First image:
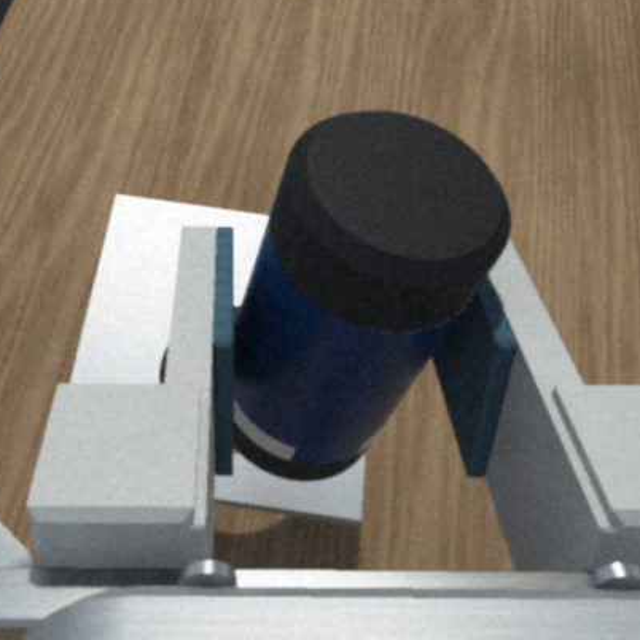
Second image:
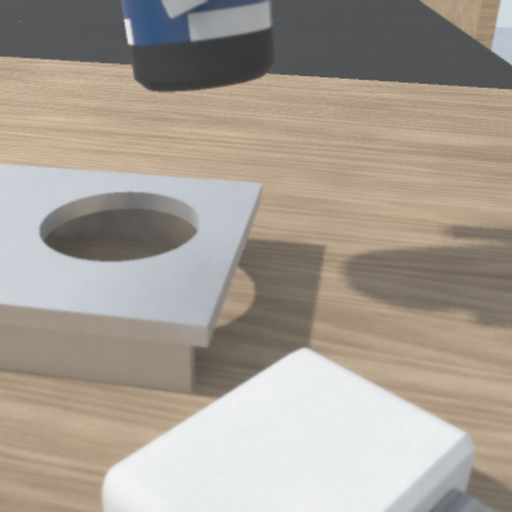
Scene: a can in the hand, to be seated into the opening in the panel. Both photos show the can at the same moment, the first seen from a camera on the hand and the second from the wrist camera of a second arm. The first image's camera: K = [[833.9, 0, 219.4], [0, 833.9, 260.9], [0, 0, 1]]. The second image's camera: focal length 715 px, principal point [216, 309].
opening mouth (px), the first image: [238, 376]
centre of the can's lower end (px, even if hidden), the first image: [292, 409]
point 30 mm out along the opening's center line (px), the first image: [249, 309]
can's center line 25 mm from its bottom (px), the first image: [332, 328]
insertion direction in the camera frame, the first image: [-0.05, 0.51, 0.86]
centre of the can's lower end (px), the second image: [205, 80]
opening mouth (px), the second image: [120, 223]
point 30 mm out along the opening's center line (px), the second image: [108, 75]
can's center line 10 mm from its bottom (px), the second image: [199, 25]
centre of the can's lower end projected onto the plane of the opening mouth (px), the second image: [207, 210]
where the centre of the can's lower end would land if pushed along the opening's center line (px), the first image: [276, 459]
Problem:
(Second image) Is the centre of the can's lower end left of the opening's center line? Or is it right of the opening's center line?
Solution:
right
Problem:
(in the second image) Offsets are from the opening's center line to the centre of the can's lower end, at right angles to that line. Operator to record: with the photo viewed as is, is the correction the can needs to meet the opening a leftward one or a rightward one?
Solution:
Leftward
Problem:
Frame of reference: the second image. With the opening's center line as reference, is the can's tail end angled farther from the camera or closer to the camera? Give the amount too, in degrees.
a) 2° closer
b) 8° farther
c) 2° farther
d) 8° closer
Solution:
b
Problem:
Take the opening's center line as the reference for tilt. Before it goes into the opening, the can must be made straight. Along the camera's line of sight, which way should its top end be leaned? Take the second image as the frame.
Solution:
Toward the camera
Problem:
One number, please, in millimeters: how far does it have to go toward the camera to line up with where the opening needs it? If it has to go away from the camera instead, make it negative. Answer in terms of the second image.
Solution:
+5 mm
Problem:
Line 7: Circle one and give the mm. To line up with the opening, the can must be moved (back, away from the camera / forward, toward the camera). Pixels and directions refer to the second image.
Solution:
Forward, toward the camera, 5 mm
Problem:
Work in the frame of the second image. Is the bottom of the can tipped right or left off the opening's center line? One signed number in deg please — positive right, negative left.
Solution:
6
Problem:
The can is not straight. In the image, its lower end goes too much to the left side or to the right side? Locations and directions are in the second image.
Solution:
right
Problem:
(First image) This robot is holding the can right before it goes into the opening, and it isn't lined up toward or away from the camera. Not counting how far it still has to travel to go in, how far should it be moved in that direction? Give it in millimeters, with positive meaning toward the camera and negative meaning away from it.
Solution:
-15 mm
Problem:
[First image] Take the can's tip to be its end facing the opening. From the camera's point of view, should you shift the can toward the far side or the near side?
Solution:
The far side
